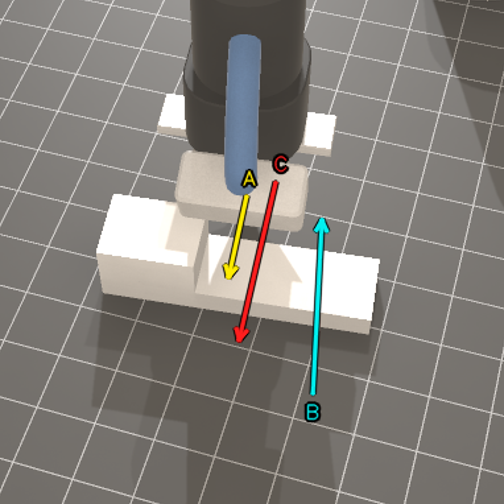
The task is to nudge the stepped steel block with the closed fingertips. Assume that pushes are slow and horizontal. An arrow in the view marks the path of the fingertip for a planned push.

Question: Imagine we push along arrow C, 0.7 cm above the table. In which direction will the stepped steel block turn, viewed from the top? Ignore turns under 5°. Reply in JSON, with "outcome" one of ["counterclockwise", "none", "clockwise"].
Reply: {"outcome": "clockwise"}
